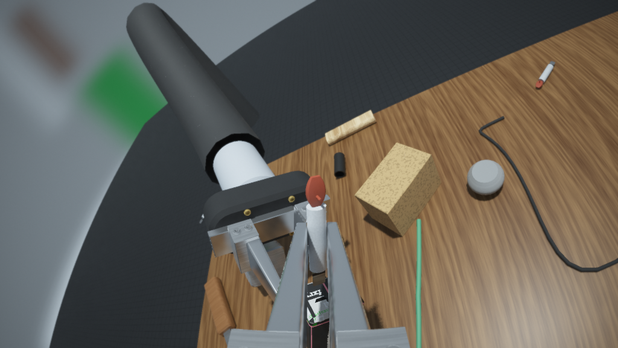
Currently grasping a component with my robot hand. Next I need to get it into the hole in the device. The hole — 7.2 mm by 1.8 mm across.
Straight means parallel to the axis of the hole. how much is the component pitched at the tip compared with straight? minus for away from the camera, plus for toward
+5.3°
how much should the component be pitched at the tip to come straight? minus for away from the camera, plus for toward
-5.3°
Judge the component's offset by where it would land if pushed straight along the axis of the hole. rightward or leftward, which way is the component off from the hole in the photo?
leftward
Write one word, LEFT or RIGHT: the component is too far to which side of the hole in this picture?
LEFT
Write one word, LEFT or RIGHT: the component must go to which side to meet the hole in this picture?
RIGHT
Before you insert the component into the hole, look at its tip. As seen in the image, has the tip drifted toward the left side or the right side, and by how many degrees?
The right side, 2.1 degrees
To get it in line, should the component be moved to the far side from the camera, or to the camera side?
To the far side from the camera, 1.8 mm.
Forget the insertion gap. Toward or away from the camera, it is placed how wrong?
Too much toward the camera
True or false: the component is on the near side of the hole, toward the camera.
True
